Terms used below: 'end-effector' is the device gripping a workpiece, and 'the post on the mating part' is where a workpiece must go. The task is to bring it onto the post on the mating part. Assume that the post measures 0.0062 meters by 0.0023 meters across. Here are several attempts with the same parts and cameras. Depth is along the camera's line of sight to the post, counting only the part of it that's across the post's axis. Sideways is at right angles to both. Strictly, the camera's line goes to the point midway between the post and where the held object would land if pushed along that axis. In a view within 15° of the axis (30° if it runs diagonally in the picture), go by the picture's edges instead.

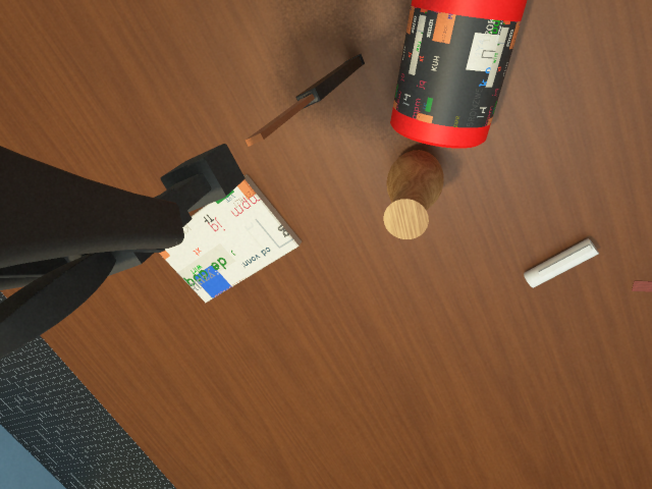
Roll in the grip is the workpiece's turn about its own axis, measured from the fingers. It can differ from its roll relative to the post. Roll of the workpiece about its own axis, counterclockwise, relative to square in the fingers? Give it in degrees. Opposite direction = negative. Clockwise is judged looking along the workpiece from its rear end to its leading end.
0.0
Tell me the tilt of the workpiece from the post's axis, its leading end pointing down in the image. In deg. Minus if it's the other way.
0.0
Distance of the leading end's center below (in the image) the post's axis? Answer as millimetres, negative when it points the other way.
0
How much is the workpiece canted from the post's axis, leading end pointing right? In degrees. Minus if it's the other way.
0.0
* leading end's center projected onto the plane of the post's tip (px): (254, 140)

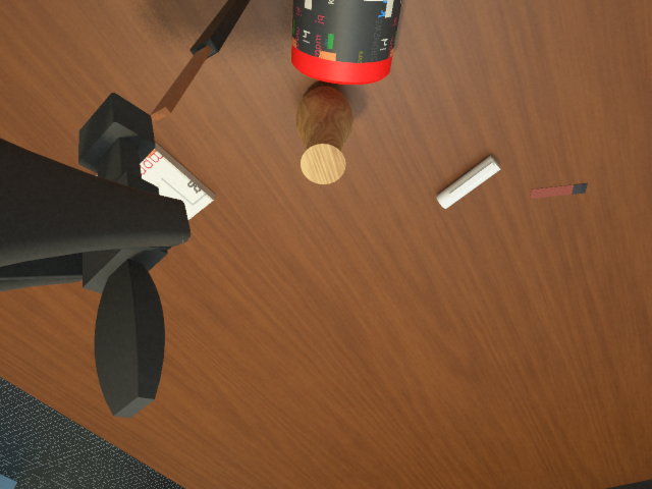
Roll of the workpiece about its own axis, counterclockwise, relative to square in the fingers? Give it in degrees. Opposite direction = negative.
7.9
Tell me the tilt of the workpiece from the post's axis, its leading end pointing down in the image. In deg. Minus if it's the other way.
-11.4
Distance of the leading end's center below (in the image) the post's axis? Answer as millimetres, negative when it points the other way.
-7
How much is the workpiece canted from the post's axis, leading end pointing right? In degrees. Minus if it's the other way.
-17.9
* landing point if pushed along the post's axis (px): (142, 92)

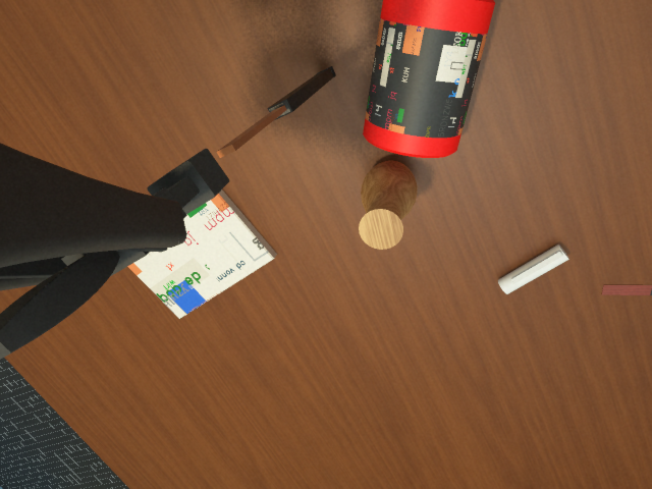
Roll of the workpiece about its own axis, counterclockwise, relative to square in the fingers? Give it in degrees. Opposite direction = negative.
6.5
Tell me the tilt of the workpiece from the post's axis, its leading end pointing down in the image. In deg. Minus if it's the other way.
1.6
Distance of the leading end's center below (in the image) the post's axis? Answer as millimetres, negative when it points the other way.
1
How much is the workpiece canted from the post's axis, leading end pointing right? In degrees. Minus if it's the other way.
-3.5
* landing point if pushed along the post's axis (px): (229, 153)

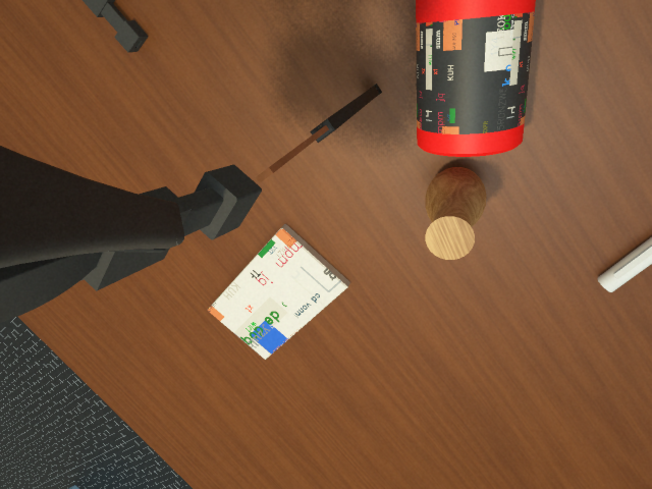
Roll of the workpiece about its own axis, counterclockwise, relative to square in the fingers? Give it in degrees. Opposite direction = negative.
31.1
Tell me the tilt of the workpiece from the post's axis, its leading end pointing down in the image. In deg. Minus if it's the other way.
7.1
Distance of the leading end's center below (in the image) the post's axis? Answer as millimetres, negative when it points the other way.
0
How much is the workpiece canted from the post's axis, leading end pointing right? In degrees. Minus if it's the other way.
5.8
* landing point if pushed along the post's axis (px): (264, 175)

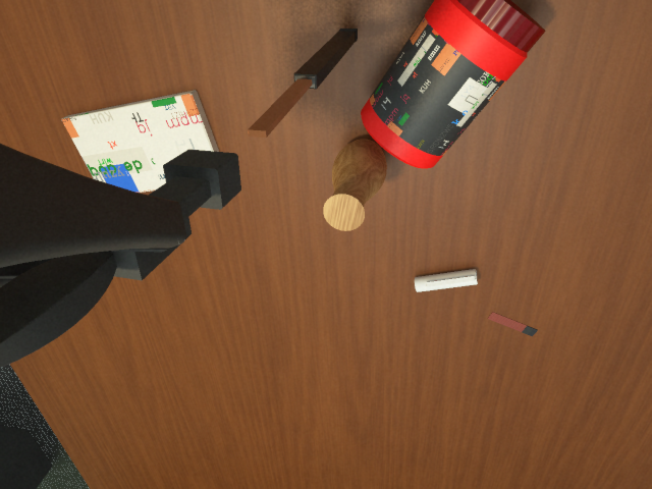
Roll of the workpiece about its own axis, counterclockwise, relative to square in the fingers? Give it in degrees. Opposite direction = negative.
-25.8
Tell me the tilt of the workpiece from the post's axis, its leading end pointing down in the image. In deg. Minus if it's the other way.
4.6
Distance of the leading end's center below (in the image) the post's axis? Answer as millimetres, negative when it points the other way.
0
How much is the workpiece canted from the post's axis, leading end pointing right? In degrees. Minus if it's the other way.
1.9
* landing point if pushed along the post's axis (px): (251, 132)

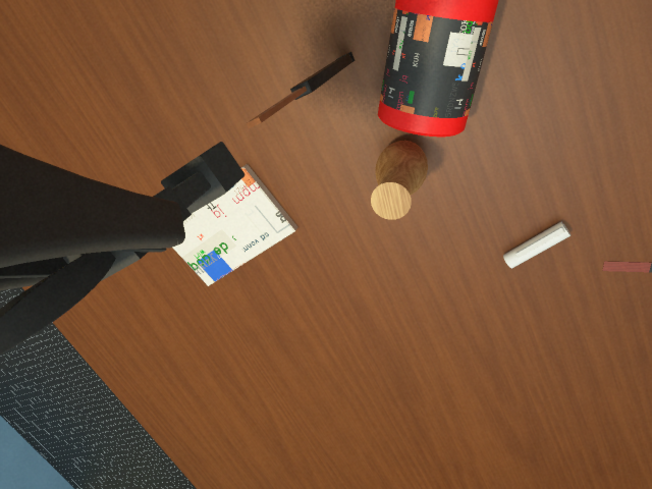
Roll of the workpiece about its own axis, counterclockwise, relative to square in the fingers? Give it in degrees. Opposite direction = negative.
6.8
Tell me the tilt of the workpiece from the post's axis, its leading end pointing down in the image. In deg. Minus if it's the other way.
0.0
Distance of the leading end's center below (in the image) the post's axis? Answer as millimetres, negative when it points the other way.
-2
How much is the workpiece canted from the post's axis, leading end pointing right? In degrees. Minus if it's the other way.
0.0
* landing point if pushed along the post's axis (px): (282, 118)

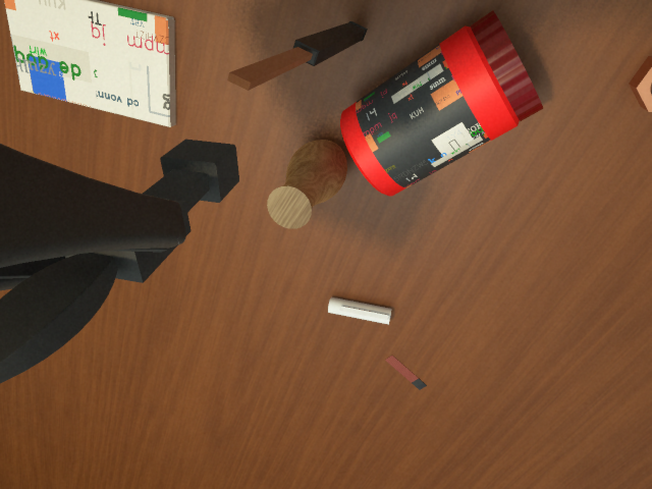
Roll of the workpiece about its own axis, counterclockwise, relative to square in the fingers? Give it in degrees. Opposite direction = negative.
-27.4
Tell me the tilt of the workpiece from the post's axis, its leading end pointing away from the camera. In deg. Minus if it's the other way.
-2.2
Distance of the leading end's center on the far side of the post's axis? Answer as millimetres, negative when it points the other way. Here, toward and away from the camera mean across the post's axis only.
14
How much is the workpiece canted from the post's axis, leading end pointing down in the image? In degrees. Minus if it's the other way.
-4.0
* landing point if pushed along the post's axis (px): (228, 149)

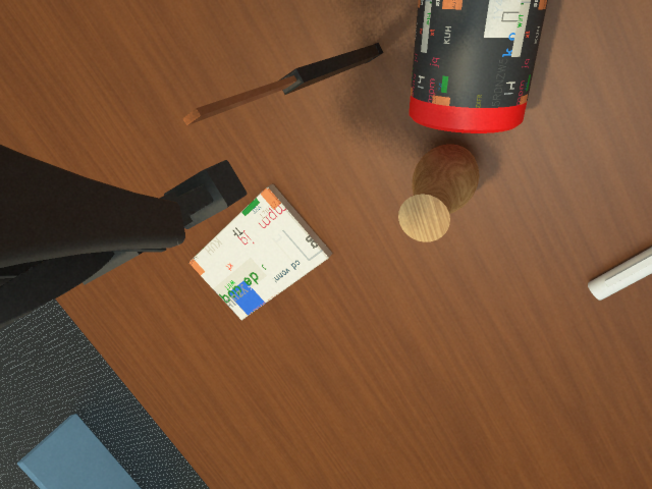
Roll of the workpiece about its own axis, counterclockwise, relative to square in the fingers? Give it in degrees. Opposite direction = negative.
6.2
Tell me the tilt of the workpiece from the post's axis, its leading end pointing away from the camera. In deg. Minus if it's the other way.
9.7
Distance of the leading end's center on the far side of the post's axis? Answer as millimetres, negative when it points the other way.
-3
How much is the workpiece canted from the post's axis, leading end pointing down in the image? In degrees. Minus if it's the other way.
2.2
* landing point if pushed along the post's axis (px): (232, 179)
